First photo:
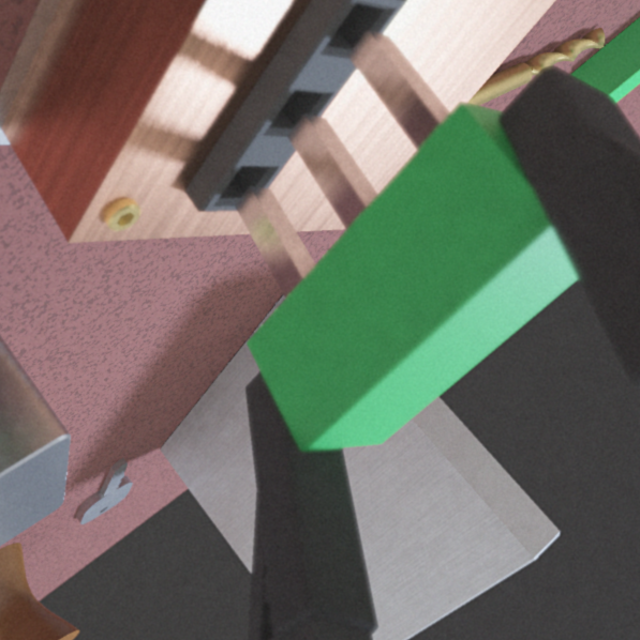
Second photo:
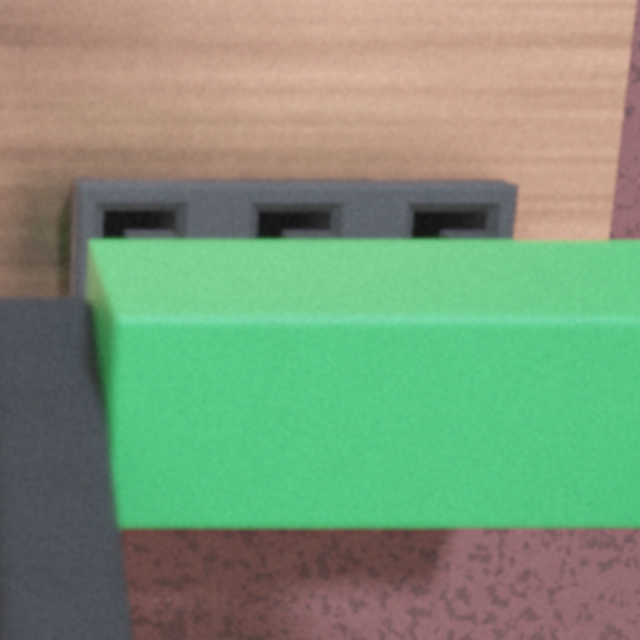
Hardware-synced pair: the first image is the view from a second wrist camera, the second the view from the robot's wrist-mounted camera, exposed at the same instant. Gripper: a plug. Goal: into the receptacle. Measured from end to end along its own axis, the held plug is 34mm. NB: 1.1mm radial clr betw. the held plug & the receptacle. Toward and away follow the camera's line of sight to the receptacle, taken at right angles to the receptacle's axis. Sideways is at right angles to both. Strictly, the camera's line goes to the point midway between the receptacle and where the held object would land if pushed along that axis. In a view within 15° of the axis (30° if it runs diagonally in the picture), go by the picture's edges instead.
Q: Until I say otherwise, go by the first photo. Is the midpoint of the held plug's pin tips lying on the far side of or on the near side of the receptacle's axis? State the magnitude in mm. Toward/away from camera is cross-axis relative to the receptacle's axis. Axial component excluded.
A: 0.1 mm to the far side
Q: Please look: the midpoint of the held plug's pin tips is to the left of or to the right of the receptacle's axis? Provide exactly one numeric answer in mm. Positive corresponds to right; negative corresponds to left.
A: -0.3
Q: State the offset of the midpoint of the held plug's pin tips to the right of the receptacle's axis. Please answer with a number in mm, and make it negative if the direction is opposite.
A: -0.3
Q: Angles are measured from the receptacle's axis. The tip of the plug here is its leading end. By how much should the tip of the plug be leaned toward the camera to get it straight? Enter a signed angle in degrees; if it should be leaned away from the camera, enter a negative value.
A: 7°
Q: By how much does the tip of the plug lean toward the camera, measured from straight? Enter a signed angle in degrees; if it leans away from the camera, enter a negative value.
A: -7°
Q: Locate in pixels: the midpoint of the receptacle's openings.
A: (298, 114)
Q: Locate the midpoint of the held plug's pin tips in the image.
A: (306, 127)
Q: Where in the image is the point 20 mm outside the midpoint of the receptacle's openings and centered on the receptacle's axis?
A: (397, 233)
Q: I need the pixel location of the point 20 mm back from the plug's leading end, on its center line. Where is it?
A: (388, 251)
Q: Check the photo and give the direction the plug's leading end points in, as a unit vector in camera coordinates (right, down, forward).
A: [-0.34, -0.78, 0.53]
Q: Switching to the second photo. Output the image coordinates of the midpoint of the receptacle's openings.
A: (294, 248)
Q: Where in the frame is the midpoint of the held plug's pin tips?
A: (303, 253)
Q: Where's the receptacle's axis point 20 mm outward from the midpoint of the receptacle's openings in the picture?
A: (360, 294)
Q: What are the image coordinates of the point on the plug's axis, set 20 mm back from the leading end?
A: (374, 344)
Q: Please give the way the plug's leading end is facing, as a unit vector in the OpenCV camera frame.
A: [0.00, -0.39, 0.92]
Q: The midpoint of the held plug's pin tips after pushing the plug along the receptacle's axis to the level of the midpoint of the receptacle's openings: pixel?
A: (298, 249)
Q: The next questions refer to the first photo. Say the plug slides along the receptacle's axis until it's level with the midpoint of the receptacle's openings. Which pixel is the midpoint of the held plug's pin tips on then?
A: (297, 115)
